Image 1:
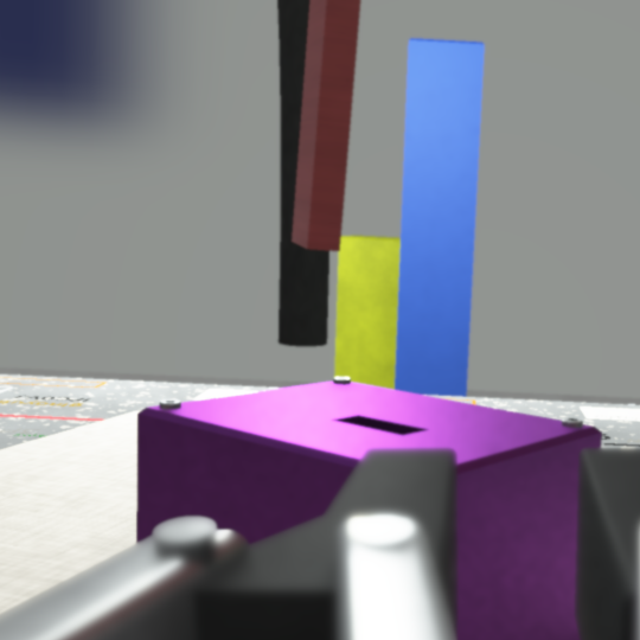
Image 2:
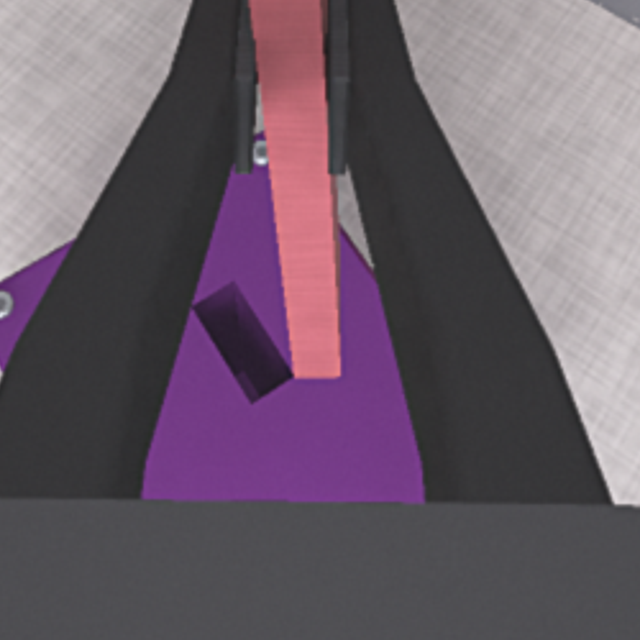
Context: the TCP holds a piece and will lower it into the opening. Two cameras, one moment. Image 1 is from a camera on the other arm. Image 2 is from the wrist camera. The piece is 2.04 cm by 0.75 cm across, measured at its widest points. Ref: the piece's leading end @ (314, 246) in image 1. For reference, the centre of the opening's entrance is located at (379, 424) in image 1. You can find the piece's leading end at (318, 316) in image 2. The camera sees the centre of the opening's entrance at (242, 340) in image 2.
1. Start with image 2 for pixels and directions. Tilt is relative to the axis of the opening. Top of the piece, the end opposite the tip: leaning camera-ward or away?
Away
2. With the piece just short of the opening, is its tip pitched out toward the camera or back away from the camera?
Out toward the camera
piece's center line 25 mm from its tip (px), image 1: (323, 138)
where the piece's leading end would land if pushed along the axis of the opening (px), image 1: (309, 417)
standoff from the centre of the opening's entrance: 41 mm
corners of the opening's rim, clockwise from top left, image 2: (190, 306), (233, 280), (295, 376), (251, 405)
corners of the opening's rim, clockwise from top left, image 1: (330, 420), (358, 414), (429, 429), (402, 435)
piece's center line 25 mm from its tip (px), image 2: (312, 246)
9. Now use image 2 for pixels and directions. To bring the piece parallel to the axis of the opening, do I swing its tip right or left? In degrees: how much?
2.0° left
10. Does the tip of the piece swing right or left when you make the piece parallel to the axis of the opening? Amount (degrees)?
2.0° left
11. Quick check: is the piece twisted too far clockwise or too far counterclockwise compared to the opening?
clockwise
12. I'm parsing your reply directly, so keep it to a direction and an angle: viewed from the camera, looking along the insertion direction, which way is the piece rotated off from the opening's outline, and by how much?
clockwise 33.5°
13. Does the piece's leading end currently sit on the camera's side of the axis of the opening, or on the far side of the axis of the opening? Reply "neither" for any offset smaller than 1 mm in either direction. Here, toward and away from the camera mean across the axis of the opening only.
camera's side
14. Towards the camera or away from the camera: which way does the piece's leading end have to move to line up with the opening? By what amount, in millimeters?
12 mm away
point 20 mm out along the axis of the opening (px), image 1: (382, 341)
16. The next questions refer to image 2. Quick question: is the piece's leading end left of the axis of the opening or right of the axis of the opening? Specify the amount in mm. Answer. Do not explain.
14 mm right
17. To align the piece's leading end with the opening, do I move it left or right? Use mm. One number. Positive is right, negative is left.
-14
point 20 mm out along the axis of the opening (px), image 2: (238, 301)
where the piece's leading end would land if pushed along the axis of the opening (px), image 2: (317, 397)
